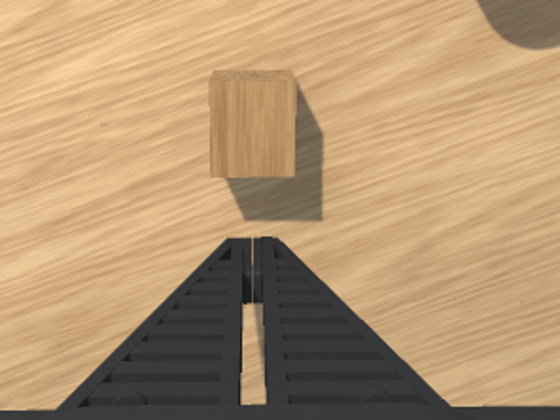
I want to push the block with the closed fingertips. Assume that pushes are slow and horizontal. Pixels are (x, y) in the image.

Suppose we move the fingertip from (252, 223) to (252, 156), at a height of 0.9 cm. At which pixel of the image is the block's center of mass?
(252, 121)

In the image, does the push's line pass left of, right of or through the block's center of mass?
Through it

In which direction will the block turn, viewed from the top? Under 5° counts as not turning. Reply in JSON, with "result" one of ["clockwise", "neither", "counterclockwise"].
{"result": "neither"}
